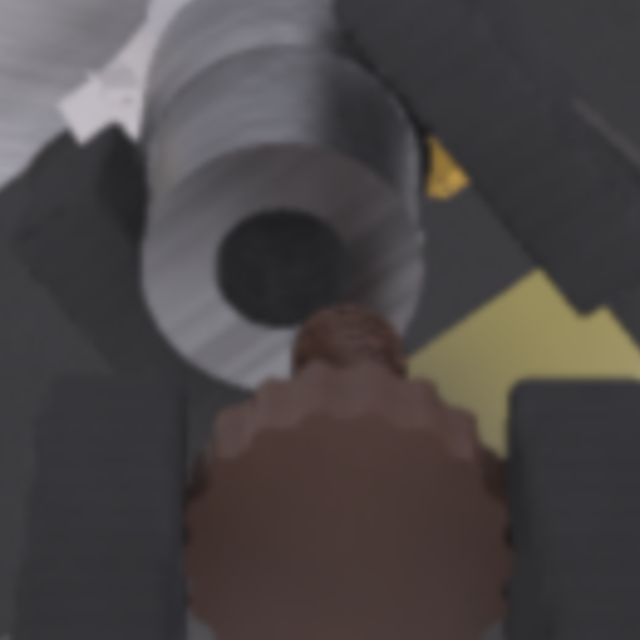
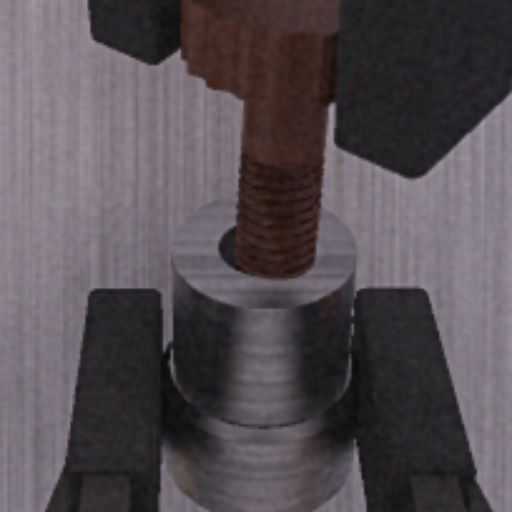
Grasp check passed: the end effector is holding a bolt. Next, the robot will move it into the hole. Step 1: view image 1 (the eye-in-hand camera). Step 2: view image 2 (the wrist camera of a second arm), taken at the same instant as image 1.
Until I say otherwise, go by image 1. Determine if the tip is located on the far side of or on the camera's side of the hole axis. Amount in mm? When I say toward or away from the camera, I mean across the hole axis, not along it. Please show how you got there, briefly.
Image 1: tip at [349, 355], hole at [281, 269]
Image 2: tip at [274, 258], hole at [264, 247]
Let g be the gap along the axis, d the offset away from image 1's camera, and s the offset to the right in image 1
s ≈ 4.5 mm
In image 1 it looks 5.7 mm out along the axis: 0.46 g + 0.89 d - 0.03 s = 5.7
In image 2 it looks -1.0 mm out along the axis: 0.79 g - 0.51 d - 0.35 s = -1.0
Solving: g = 3.7 mm, d = 4.6 mm
=> Far side, 4.6 mm
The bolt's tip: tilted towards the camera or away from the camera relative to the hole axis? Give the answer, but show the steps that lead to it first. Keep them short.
Tip at [349, 355]
20 mm back along its center line: [347, 496]
If it were straight, that would be at [354, 521]
The difference has a component of 24.1 px towards the camera
At about 14.18 px/mm, that's 24.1 / 14.18 = 1.7 mm
Its rear end leans asin(1.7 / 20) = 5° that way, so its tip points away from the camera
=> Away
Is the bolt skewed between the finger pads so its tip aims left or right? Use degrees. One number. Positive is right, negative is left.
2
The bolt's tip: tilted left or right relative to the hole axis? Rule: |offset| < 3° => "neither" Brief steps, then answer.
Tip at [349, 355]
20 mm back along its center line: [347, 496]
If it were straight, that would be at [354, 521]
The difference has a component of 7.0 px left
At about 16.77 px/mm, that's 7.0 / 16.77 = 0.4 mm
Its rear end leans asin(0.4 / 20) = 1° that way, so its tip points right
=> neither
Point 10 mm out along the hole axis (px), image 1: [280, 341]
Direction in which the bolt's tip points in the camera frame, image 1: [0.07, -0.33, 0.94]
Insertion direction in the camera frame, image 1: [0.04, -0.41, 0.91]
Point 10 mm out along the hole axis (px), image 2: [266, 167]
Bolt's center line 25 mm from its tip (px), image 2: [292, 18]
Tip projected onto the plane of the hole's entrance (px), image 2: [273, 288]
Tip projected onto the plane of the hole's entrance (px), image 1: [348, 328]
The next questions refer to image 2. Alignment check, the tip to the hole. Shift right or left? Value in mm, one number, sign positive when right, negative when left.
-1.1
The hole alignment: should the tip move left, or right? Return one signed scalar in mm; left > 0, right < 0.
1.1
